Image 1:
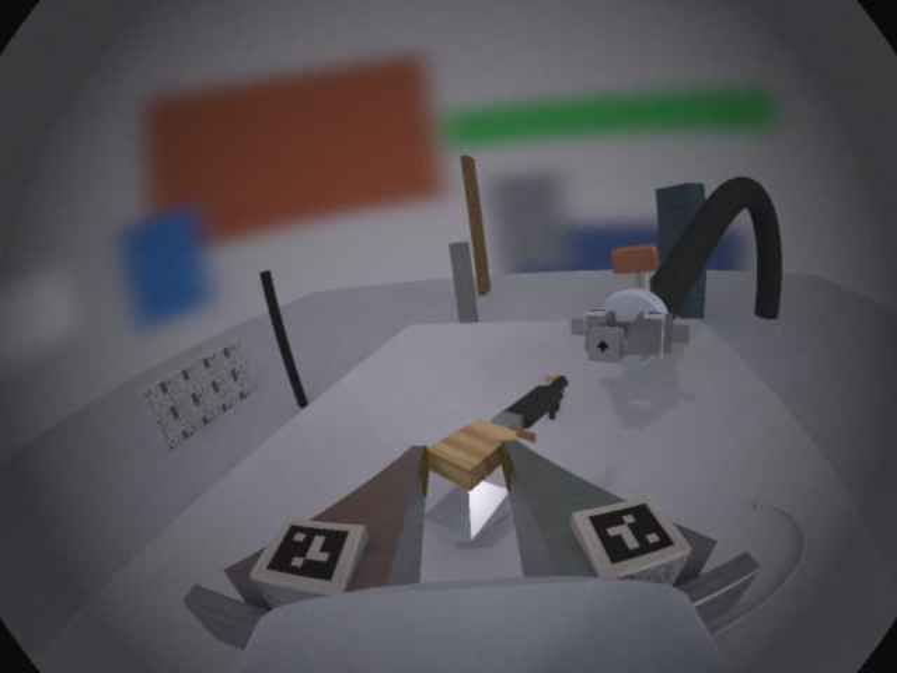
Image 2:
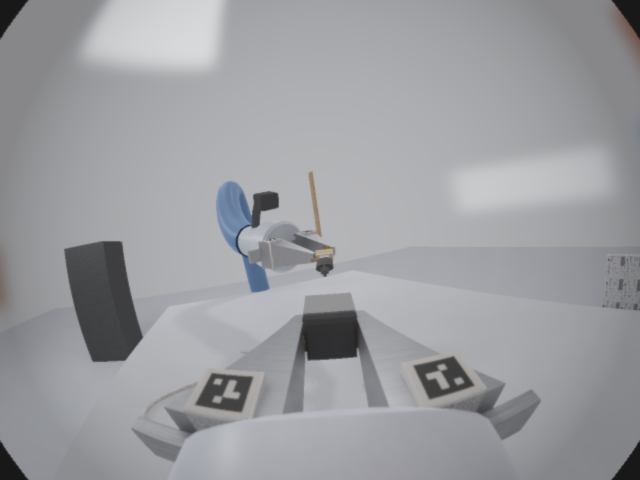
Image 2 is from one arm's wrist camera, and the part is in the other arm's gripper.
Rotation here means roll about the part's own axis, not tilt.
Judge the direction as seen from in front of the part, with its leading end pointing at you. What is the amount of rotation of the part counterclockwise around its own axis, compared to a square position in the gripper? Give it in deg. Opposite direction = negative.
-2
